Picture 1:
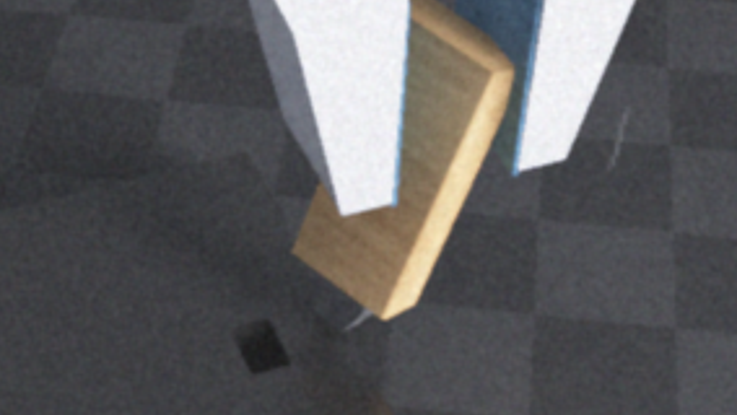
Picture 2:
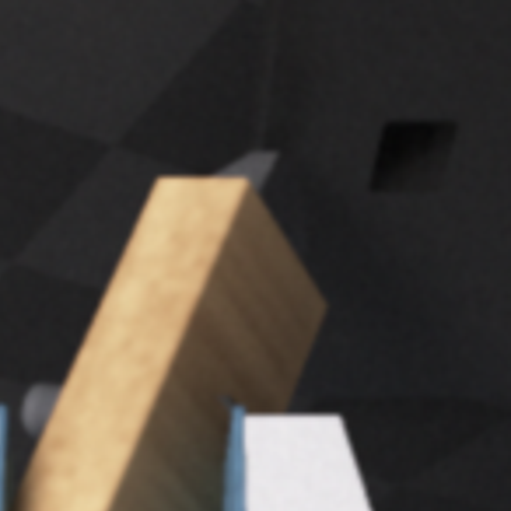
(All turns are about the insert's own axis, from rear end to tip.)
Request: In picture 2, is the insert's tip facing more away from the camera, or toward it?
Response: away

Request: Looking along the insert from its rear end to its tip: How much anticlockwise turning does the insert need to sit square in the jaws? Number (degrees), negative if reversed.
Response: -30
